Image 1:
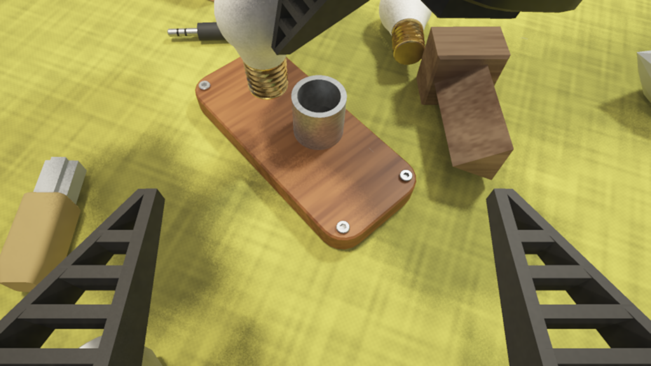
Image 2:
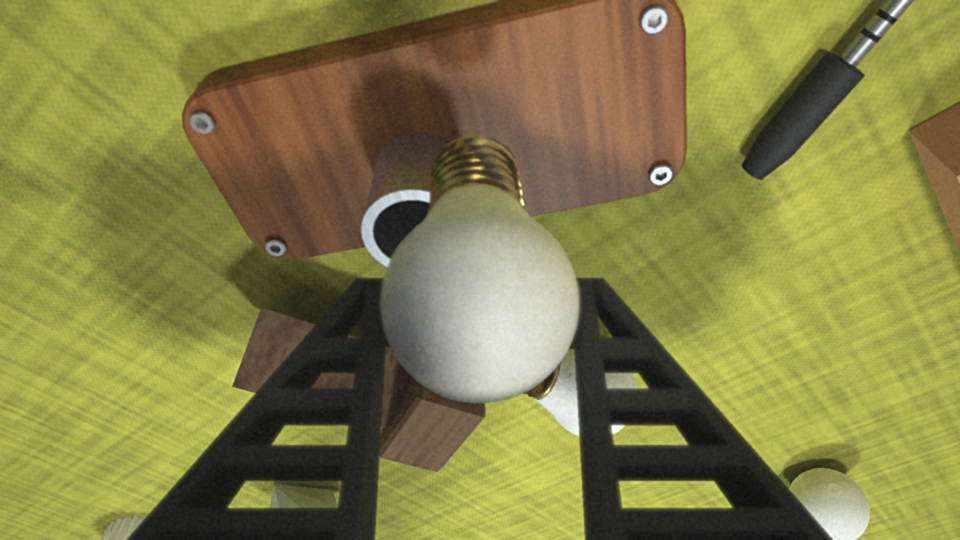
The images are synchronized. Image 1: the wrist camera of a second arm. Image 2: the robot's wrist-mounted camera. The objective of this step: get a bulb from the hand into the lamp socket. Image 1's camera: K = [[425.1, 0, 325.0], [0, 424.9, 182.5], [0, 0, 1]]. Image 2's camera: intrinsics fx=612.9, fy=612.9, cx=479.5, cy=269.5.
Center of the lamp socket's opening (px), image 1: x=319, y=95
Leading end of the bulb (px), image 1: x=268, y=85
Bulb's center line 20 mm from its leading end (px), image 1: x=261, y=38
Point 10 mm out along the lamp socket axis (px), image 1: x=319, y=74
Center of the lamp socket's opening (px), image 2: x=415, y=235
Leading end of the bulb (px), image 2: x=474, y=172
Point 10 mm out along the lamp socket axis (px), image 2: x=411, y=273
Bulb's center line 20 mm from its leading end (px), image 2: x=477, y=253
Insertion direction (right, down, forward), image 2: [0.00, -0.67, 0.75]
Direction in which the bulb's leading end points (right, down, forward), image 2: [-0.03, -0.67, 0.74]
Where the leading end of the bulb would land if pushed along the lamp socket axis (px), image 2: x=474, y=166
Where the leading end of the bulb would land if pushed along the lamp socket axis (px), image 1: x=268, y=89
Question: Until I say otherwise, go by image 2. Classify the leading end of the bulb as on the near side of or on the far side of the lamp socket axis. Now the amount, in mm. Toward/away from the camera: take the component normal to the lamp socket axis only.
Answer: 15.1 mm to the near side
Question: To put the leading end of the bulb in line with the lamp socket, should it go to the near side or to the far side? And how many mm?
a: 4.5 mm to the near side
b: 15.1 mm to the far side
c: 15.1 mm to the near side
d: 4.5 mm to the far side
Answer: b
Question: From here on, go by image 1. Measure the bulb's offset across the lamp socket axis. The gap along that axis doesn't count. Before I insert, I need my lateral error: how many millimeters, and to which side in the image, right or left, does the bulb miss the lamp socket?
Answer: 17.2 mm, left
